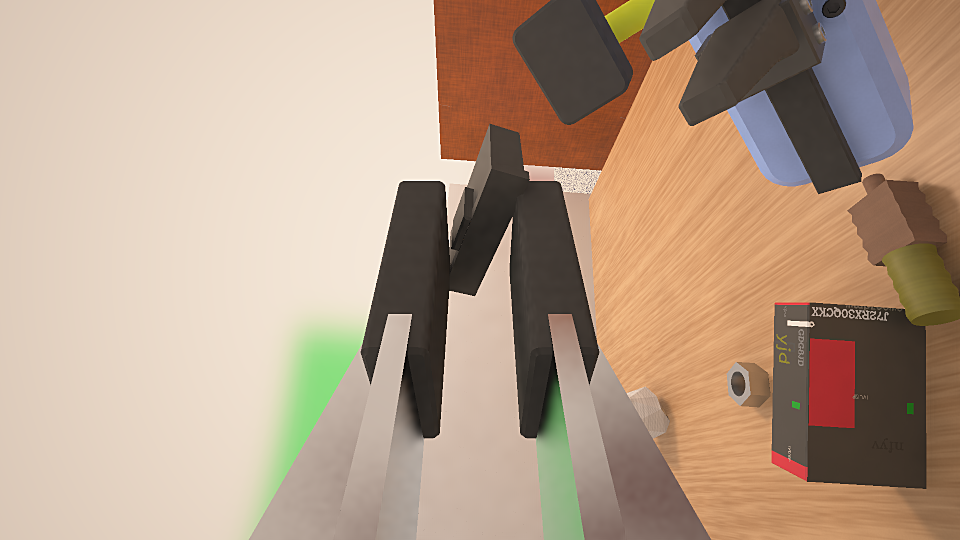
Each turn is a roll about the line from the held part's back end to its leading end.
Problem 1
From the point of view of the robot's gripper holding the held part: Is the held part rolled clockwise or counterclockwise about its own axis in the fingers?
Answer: Clockwise
